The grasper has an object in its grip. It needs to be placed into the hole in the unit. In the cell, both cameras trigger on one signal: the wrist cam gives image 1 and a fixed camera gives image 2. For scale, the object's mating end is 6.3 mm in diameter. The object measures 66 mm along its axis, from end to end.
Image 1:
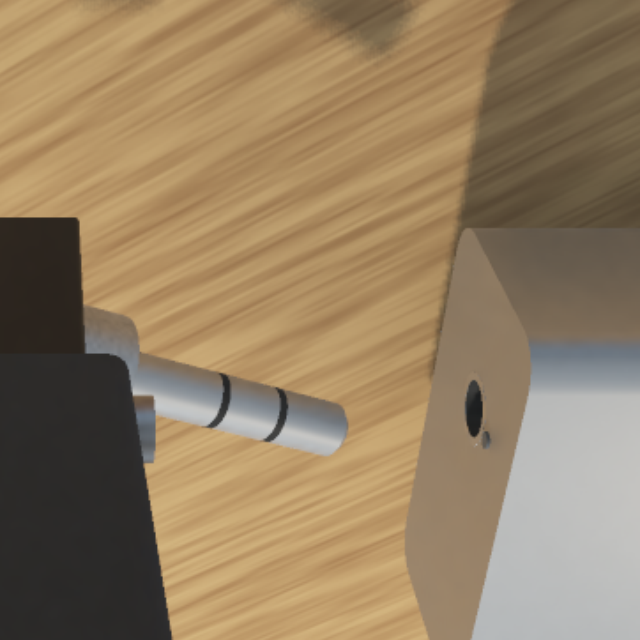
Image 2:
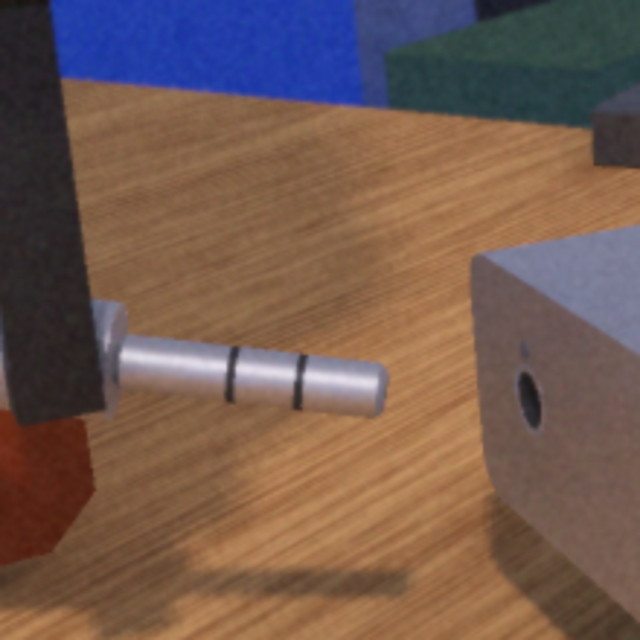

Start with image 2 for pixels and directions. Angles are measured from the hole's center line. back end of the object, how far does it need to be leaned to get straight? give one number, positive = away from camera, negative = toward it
-19°
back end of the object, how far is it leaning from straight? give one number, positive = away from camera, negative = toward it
+19°
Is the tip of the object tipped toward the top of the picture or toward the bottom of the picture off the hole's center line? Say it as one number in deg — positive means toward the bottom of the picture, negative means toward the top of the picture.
18
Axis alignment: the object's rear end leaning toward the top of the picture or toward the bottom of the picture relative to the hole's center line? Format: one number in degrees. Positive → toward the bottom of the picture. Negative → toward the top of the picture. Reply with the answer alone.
-18
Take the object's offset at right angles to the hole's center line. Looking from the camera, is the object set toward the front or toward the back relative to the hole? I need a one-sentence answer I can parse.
It is set toward the front.
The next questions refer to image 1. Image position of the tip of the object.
(336, 431)
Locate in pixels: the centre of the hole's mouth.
(474, 408)
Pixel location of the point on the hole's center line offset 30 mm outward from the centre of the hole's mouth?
(223, 408)
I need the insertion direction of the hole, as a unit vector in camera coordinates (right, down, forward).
[1.00, 0.00, 0.00]
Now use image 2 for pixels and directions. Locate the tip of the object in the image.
(386, 391)
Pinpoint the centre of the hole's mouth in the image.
(530, 400)
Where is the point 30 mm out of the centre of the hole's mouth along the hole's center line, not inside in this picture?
(280, 452)
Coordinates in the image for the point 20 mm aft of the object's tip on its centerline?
(206, 371)
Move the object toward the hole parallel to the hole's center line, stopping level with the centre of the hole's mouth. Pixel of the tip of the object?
(527, 363)
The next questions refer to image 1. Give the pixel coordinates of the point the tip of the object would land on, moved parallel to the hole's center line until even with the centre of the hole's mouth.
(483, 431)
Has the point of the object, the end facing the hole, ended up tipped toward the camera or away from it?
Away from it
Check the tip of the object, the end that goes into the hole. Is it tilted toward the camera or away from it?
Away from it
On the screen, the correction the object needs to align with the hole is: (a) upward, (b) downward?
(a) upward
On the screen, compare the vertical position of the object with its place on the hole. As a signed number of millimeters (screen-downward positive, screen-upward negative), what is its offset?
+3 mm
